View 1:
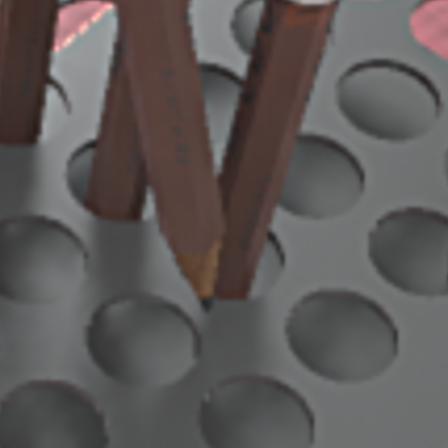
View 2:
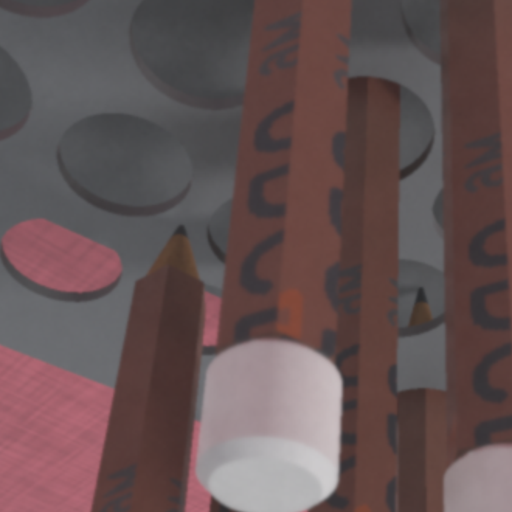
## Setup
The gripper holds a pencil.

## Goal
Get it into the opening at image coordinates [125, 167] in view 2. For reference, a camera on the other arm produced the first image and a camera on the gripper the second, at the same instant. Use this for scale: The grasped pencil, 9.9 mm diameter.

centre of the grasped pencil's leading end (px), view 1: (207, 309)
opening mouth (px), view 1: (142, 339)
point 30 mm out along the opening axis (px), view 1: (172, 216)
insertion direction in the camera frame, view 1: [-0.06, 0.50, 0.87]
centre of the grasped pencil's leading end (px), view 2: (181, 227)
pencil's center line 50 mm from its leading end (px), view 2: (145, 469)
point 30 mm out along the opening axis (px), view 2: (91, 350)
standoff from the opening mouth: 1.2 mm
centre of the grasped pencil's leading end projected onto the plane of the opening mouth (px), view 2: (182, 221)
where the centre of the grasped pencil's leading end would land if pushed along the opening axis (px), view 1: (205, 314)
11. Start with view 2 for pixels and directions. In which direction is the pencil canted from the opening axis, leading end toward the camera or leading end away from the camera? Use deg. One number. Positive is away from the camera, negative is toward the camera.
17
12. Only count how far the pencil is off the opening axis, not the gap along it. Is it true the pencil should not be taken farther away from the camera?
Yes
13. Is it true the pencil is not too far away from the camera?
No
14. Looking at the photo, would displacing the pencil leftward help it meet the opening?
Yes
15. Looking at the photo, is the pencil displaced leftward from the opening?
No
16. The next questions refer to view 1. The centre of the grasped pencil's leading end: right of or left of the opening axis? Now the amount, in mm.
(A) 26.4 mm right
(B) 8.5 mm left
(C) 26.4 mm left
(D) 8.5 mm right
D
